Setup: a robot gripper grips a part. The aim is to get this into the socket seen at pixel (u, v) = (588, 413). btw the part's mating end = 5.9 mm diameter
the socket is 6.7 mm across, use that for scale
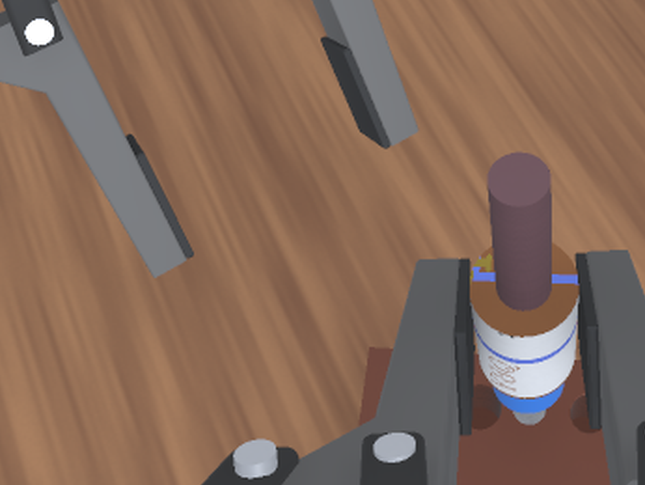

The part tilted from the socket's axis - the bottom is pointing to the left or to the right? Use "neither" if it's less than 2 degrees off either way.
right
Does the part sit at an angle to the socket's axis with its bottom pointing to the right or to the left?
right
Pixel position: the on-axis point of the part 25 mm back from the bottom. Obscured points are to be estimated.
(526, 344)
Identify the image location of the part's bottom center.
(529, 408)
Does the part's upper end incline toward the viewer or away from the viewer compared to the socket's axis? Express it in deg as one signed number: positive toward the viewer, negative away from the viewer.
-4
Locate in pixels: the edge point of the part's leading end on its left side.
(513, 405)
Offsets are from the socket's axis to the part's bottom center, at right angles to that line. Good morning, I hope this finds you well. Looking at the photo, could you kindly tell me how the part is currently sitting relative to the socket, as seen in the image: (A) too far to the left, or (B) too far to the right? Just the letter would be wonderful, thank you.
A
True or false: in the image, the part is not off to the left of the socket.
False
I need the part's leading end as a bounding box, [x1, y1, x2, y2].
[513, 392, 546, 425]
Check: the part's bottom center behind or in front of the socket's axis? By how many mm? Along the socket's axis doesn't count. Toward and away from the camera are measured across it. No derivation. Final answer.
2 mm in front
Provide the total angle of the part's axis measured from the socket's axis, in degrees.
6
